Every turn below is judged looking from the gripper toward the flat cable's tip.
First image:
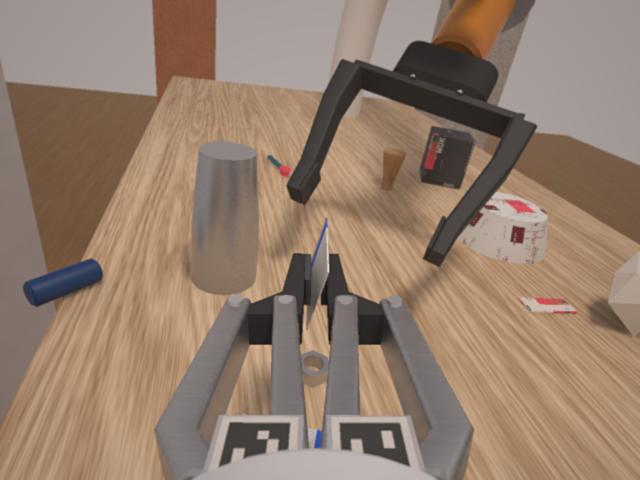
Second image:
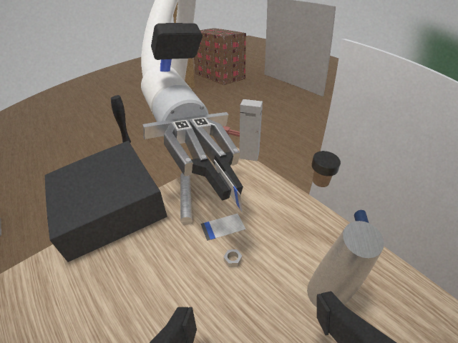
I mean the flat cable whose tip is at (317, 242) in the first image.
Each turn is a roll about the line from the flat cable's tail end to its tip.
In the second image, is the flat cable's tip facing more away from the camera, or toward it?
Toward
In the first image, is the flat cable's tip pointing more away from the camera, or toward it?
Away
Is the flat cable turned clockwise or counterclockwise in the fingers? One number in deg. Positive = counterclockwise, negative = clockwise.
-17
